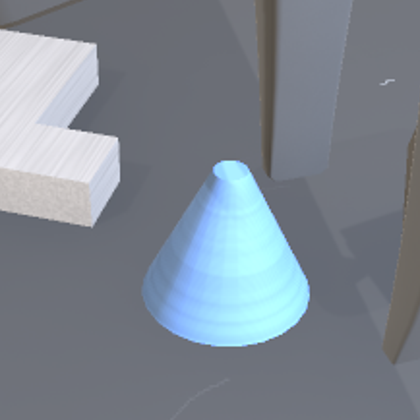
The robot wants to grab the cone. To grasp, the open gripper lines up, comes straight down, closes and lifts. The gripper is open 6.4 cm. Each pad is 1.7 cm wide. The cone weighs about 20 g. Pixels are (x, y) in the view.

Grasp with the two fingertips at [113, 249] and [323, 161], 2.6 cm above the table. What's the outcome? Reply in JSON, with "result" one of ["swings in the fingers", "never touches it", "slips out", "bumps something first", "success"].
{"result": "success"}
